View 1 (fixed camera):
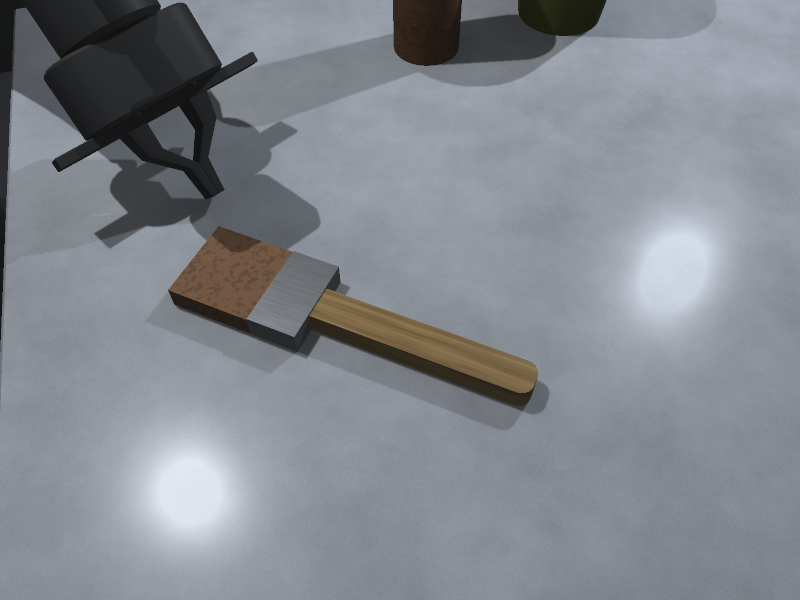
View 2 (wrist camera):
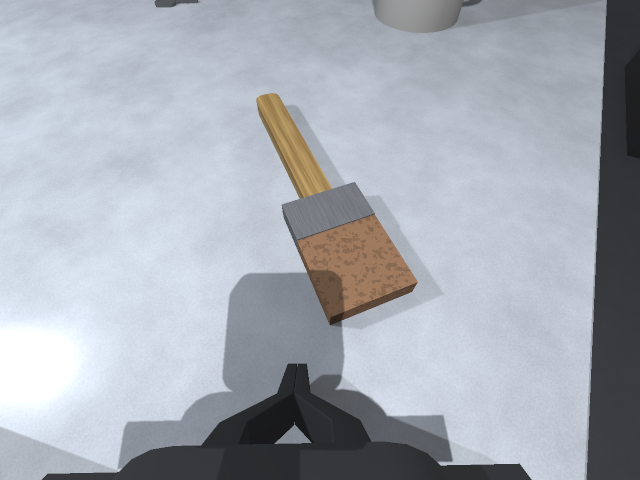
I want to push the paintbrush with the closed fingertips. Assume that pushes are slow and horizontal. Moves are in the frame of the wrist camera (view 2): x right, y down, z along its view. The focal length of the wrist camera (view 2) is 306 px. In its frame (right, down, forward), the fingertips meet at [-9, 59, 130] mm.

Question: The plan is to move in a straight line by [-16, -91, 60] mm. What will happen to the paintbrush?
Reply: It slides along with almost no turn.
